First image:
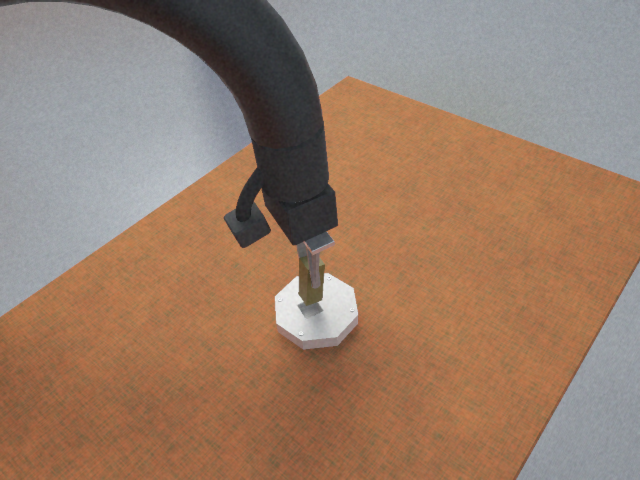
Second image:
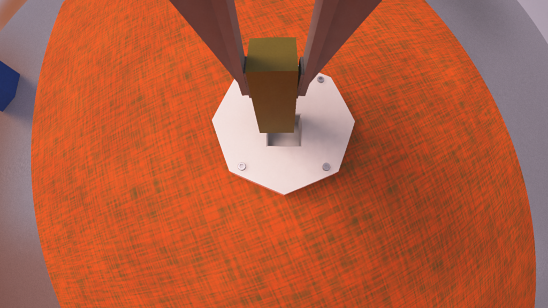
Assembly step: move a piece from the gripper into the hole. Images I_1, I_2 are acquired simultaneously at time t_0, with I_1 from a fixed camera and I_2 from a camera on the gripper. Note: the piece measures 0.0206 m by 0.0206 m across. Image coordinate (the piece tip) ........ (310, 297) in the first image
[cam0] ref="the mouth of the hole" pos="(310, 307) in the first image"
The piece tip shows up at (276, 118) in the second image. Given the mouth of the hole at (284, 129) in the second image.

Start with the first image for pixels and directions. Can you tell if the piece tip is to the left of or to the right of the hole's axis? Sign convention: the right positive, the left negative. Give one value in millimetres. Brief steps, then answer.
Tip at (310, 297), hole at (310, 307)
Gap along the axis ≈ 11.8 mm
Pushed straight in, it lands at (310, 303)
Its miss has a component of 1.2 px to the right
Scale that way ≈ 0.87 px/mm
Offset = 1.2 / 0.87 = 1.4 mm
=> 1.4

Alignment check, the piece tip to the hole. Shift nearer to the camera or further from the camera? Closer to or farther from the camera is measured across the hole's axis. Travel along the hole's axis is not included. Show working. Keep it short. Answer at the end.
The first image: tip at (310, 297), hole at (310, 307)
The second image: tip at (276, 118), hole at (284, 129)
Let g be the gap along the axis, d the offset away from the first image's camera, and s the offset to the right in the first image
s ≈ 1.4 mm
In the first image it looks 12.0 mm out along the axis: 0.61 g + 0.79 d = 12.0
In the second image it looks -5.3 mm across the axis (right is positive): -0.96 d + 0.29 s = -5.3
Solving: g = 12.0 mm, d = 5.9 mm
=> Nearer

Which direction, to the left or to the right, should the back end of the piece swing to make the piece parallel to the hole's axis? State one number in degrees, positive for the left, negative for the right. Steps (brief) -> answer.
Tip at (310, 297)
20 mm back along its center line: (310, 284)
If it were straight, that would be at (309, 286)
The difference has a component of 1.8 px to the right
At about 0.9 px/mm, that's 1.8 / 0.9 = 2.0 mm
Its back end leans asin(2.0 / 20) = 6° that way, so its tip points to the left
=> 6

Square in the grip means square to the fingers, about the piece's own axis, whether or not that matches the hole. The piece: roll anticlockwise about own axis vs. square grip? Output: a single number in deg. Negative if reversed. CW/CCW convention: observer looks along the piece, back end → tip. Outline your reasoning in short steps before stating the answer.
Across its tip, its midline runs from (302, 300) to (318, 294)
Square in the fingers, that would run from (302, 300) to (318, 294)
So it's rolled about 0°
=> 0

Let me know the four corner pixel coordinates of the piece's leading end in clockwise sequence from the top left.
(298, 294), (314, 288), (322, 300), (306, 306)

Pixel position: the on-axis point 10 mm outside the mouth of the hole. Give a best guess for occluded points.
(309, 302)

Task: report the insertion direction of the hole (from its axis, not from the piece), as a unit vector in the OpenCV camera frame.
[0.05, 0.70, 0.71]

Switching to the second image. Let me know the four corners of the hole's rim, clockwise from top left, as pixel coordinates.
(267, 114), (300, 114), (301, 145), (267, 145)

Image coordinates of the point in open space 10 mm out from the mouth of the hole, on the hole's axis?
(284, 124)

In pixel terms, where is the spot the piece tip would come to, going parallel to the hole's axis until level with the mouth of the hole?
(276, 124)

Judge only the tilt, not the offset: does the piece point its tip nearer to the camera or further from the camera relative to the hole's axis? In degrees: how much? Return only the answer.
7° nearer

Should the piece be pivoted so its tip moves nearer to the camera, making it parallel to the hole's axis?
No
